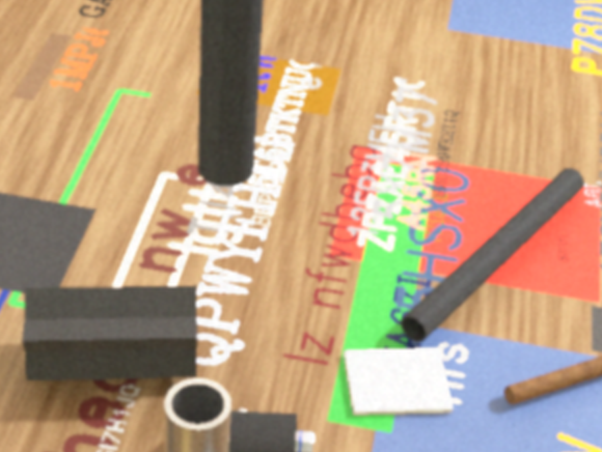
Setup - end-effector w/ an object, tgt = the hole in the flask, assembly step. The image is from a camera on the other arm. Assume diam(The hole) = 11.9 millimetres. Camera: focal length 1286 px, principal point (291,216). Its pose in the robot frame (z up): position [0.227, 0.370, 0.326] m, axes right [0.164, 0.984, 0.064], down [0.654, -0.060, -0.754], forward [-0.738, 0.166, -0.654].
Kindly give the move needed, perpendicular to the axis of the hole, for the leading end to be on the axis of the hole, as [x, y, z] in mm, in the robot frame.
[5.7, -5.0, 0.0]
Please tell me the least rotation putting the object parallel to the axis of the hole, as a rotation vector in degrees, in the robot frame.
[0, 0, 0]
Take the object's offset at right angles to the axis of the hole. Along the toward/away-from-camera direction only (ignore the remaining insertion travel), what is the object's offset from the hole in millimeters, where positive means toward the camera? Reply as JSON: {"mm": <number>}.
{"mm": -6.4}
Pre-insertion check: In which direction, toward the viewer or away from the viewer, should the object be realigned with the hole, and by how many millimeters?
Toward the viewer, 6.4 mm
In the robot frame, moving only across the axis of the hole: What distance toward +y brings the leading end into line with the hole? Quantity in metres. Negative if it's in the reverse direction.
-0.0050
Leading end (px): (225,168)
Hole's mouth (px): (198,403)
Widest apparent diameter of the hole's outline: 54 px
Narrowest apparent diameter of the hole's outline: 41 px
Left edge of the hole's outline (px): (170,402)
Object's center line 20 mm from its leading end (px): (229,82)
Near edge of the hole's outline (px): (197,424)
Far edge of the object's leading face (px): (226,150)
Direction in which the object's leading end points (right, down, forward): [-0.06, 0.75, 0.66]
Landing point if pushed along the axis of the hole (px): (217,382)
